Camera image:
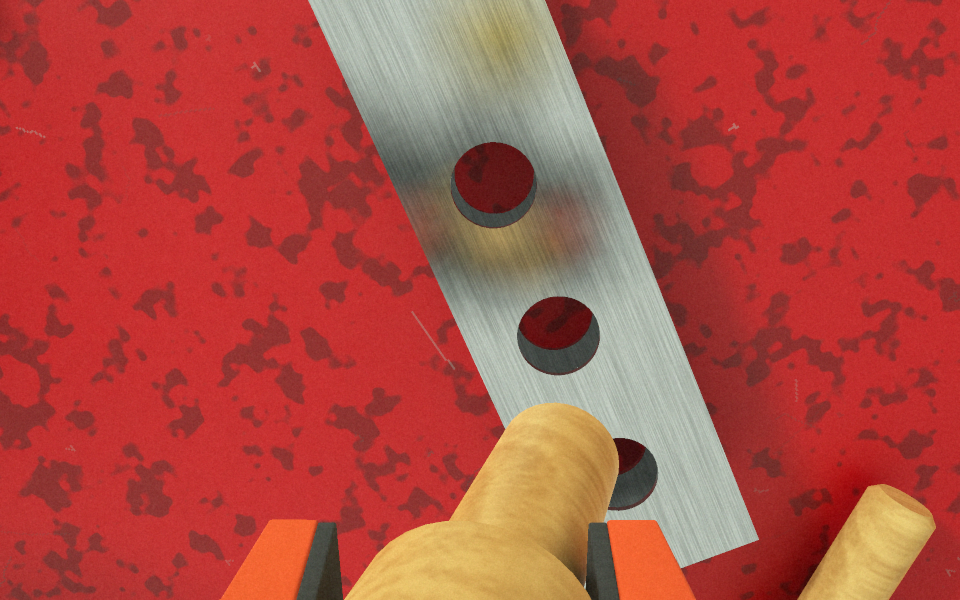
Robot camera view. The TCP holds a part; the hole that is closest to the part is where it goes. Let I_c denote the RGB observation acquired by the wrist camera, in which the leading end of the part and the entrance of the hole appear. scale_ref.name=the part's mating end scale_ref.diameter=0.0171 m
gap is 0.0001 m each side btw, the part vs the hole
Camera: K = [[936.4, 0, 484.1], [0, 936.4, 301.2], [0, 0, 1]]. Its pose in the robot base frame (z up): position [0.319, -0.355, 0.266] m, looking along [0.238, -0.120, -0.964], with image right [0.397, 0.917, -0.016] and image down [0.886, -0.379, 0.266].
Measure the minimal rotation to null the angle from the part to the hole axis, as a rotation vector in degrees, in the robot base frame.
[-14, 5, 0]
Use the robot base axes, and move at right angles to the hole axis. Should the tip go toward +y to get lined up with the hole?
Yes
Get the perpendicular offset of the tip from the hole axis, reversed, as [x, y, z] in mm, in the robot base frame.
[3.4, 2.2, 0.0]
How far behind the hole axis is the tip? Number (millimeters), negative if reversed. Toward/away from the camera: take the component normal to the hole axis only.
-2.8
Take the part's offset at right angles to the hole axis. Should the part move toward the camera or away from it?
away
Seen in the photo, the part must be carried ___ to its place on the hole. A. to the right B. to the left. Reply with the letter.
A
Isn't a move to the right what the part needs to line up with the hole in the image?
Yes
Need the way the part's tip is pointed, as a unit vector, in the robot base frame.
[0.09, 0.23, -0.97]
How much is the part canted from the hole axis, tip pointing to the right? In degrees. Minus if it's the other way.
14
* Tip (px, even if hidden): (561, 453)
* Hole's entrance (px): (558, 336)
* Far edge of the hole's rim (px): (565, 374)
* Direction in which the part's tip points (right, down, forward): [0.27, -0.27, 0.93]
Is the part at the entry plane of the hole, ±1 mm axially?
No
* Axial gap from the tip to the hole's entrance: 62.8 mm
